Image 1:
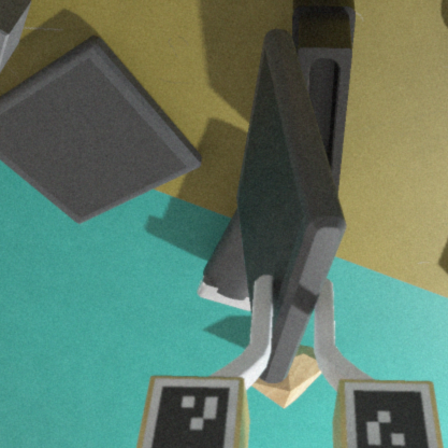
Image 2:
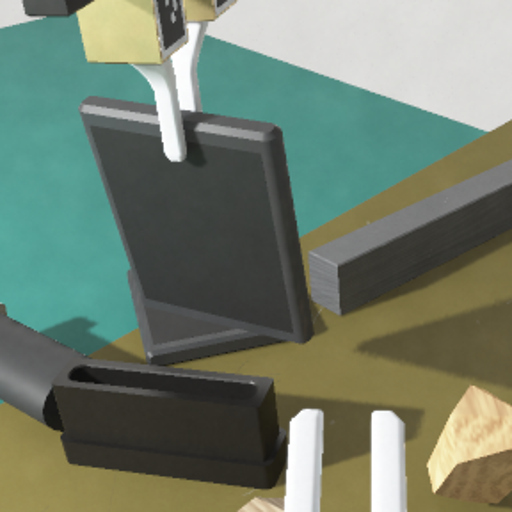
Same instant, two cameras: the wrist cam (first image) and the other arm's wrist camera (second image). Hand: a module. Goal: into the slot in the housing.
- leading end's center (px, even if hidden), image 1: x=260, y=126
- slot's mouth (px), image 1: x=319, y=146
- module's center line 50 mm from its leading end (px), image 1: x=284, y=253
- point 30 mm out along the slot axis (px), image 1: x=321, y=210
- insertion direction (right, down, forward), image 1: [0.02, -0.79, 0.62]
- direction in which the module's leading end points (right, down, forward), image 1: [-0.15, -0.79, 0.60]
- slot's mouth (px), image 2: x=161, y=381
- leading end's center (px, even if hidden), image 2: x=226, y=320
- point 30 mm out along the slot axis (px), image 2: x=143, y=295
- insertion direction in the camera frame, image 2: [0.05, 0.78, 0.62]
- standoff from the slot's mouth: 12.1 mm
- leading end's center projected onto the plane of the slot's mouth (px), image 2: x=231, y=353
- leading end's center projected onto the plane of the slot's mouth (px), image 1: x=262, y=102
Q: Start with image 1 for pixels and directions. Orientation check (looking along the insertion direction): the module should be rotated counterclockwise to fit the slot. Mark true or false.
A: True
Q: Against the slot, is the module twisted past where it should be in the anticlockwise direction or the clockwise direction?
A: clockwise
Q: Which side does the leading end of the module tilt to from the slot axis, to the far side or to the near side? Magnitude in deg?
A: 0°
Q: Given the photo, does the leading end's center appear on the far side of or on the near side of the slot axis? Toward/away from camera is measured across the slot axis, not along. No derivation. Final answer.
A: near side
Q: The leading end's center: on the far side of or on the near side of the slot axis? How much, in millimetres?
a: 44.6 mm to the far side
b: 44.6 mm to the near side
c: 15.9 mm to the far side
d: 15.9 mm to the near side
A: d
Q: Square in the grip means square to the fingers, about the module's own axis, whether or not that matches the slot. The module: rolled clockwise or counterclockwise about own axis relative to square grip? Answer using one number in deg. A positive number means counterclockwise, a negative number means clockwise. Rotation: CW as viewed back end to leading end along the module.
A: -11
